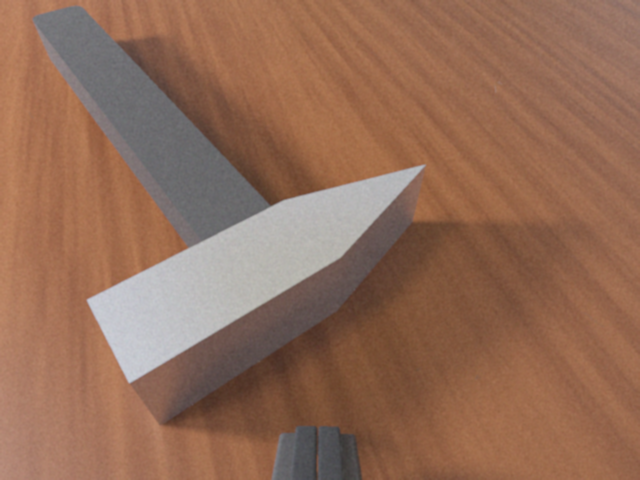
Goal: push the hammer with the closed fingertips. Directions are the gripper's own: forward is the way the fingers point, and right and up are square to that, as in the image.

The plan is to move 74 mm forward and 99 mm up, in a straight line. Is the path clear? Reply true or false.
false

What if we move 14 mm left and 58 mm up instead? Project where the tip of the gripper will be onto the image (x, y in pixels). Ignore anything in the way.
[266, 254]

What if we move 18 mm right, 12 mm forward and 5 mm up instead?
[377, 429]
